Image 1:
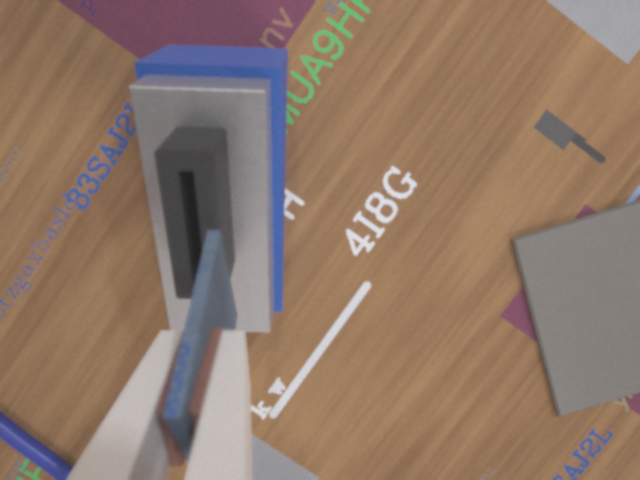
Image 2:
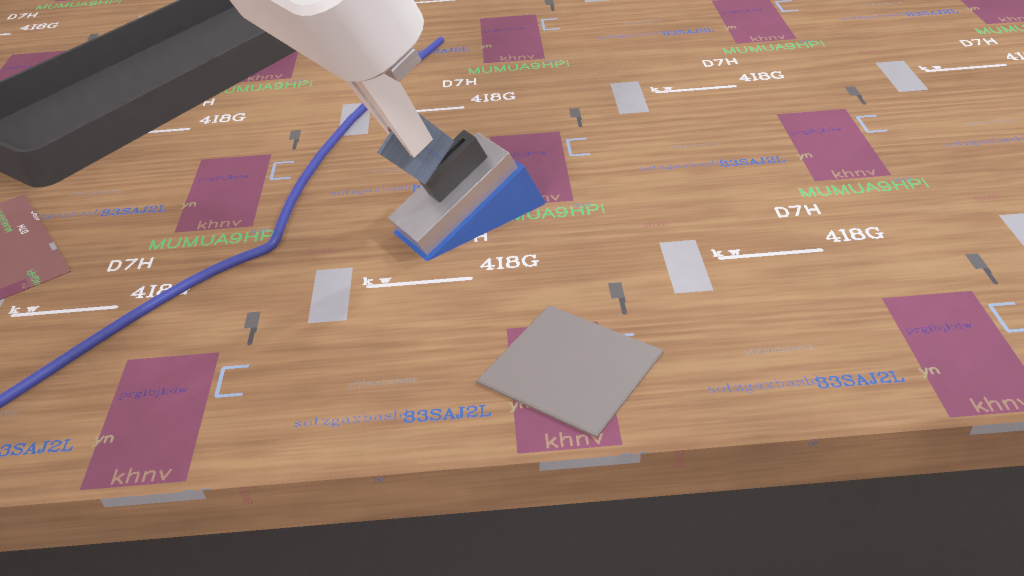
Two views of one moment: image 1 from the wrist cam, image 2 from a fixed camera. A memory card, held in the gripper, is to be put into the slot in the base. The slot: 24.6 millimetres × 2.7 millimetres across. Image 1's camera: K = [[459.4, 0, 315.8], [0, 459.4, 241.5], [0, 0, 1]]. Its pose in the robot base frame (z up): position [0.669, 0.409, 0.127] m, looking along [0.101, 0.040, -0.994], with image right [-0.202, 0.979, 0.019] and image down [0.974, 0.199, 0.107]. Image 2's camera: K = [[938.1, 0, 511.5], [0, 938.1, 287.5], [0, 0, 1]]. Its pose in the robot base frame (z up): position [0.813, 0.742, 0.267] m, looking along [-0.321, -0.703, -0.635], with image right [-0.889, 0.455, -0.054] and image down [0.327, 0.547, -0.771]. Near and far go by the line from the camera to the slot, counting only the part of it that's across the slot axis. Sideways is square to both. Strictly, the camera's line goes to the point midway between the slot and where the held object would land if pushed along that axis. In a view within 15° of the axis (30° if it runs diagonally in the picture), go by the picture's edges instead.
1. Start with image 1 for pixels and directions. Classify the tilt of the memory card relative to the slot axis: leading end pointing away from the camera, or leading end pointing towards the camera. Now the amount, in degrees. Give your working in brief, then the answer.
Leading end at (224, 275)
10 mm back along its center line: (216, 320)
If it were straight, that would be at (214, 310)
The difference has a component of 11.1 px away from the camera
At about 4.63 px/mm, that's 11.1 / 4.63 = 2.4 mm
Its tail end leans asin(2.4 / 10) = 14° that way, so its leading end points towards the camera
Final answer: Towards, 14°
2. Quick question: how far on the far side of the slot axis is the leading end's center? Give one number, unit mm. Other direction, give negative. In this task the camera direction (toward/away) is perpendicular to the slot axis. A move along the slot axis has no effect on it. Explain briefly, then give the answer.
Image 1: leading end at (224, 275), slot at (193, 231)
Image 2: leading end at (438, 162), slot at (445, 156)
Let g be the gap along the axis, d the offset away from image 1's camera, and s the offset to the right in image 1
s ≈ 8.2 mm
In image 1 it looks 5.2 mm out along the axis: 0.54 g + 0.84 d - 0.07 s = 5.2
In image 2 it looks -0.3 mm out along the axis: 0.76 g + 0.09 d - 0.64 s = -0.3
Solving: g = 6.2 mm, d = 2.9 mm
Final answer: 2.9
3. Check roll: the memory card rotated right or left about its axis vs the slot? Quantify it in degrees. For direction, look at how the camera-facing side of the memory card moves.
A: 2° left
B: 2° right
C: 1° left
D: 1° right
A
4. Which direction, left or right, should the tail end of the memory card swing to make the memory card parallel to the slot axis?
Left
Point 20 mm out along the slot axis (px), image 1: (163, 295)
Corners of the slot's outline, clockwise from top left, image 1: (178, 170), (193, 171), (205, 284), (192, 284)
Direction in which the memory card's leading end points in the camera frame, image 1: [0.00, -0.71, 0.70]
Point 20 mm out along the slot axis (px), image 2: (426, 128)
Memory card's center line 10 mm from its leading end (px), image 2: (425, 152)
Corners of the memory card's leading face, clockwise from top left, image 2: (452, 139), (455, 140), (425, 184), (422, 183)
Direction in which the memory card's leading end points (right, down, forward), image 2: [0.54, 0.33, 0.77]
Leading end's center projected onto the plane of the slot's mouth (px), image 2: (444, 170)
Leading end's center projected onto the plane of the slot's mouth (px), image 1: (229, 257)
